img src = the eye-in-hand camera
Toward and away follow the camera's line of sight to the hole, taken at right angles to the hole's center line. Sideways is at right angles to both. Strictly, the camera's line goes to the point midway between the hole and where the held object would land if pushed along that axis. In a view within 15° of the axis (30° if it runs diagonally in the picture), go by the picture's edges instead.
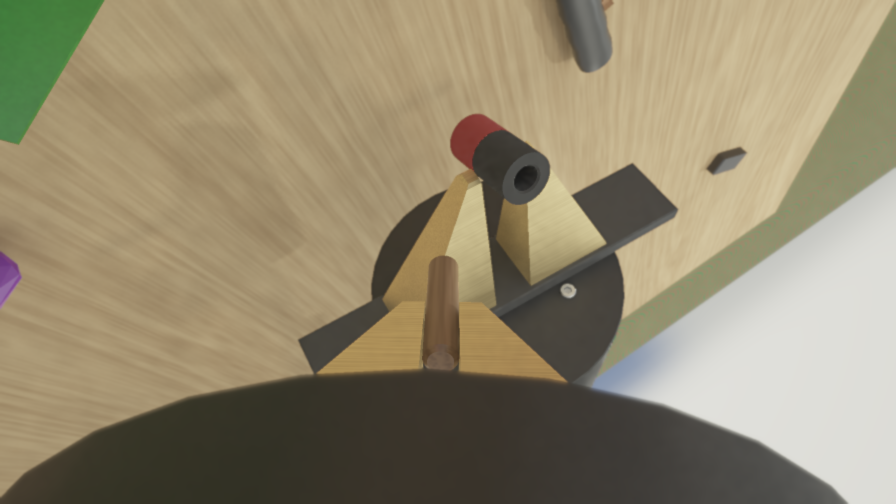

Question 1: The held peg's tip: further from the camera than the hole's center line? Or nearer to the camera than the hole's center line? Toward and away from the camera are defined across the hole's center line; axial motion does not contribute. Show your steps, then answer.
Tip at [443, 265], hole at [526, 179]
Gap along the axis ≈ 9.0 mm
Pushed straight in, it lands at [423, 243]
Its miss has a component of 33.2 px nearer to the camera
Scale that way ≈ 3.27 px/mm
Offset = 33.2 / 3.27 = 10.2 mm
=> Nearer

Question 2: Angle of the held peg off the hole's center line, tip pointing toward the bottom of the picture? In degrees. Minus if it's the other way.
-19

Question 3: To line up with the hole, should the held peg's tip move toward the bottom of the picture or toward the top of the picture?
Up

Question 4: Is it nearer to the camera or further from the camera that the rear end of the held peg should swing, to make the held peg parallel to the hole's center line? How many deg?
Further, 24°
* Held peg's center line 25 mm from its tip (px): [441, 346]
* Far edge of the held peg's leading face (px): [450, 273]
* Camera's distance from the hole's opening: 13.5 cm
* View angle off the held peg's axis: 33°
